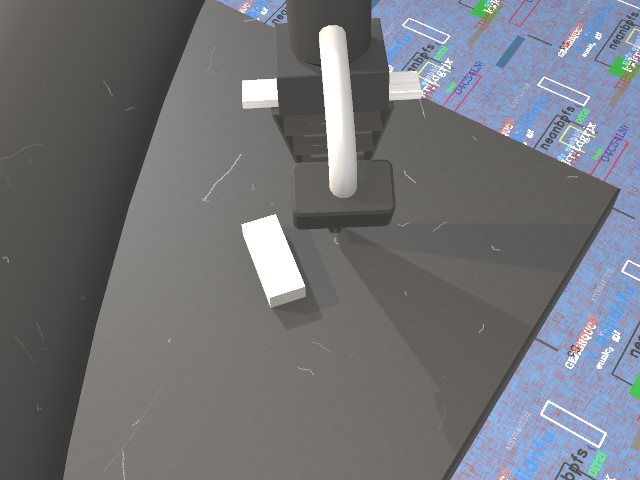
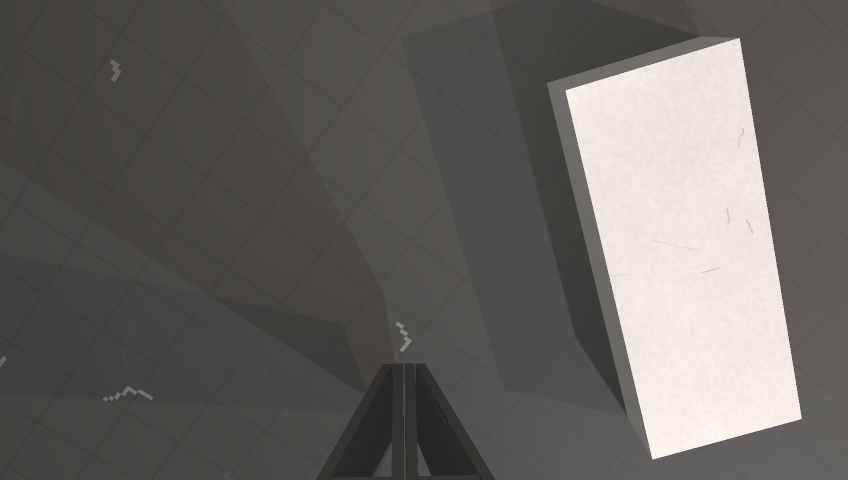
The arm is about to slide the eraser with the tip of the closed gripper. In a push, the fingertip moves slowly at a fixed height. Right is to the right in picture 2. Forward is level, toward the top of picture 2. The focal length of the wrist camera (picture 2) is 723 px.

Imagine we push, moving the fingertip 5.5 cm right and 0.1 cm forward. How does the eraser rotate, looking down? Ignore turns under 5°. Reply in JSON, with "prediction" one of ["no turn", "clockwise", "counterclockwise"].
{"prediction": "counterclockwise"}
